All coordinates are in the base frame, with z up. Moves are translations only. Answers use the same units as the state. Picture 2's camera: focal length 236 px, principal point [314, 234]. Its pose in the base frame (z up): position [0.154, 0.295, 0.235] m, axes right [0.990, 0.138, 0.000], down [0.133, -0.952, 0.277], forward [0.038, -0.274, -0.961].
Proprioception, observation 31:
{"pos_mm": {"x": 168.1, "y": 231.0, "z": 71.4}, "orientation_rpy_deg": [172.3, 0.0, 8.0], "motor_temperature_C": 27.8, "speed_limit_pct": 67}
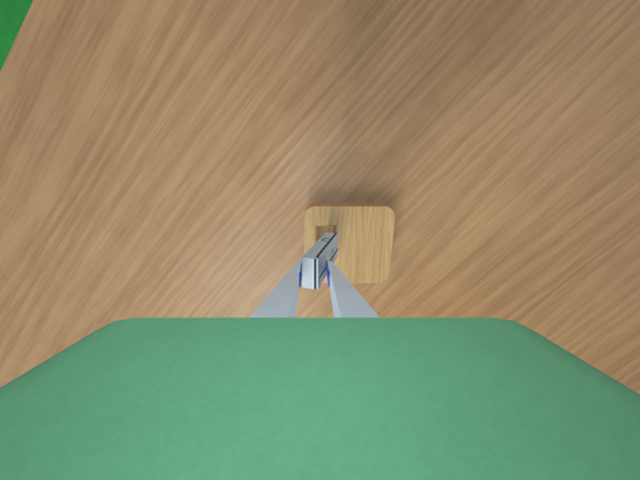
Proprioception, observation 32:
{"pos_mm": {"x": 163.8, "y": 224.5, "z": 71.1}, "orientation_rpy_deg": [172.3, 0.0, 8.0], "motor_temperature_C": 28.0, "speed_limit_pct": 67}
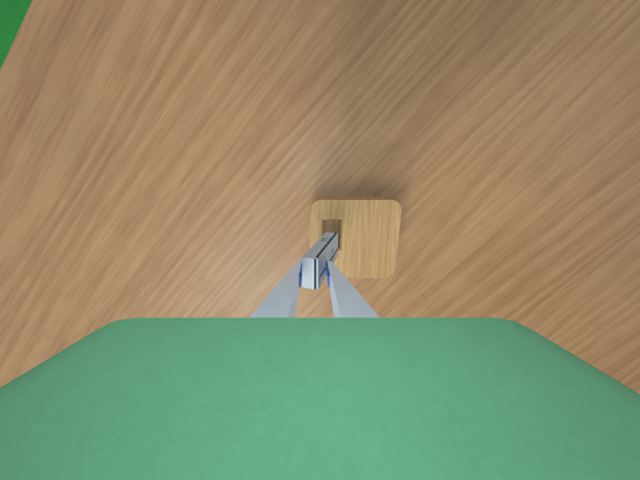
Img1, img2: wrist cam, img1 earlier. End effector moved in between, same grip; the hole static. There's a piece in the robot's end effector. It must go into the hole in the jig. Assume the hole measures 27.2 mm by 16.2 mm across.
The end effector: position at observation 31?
{"x": 168.1, "y": 231.0, "z": 71.4}
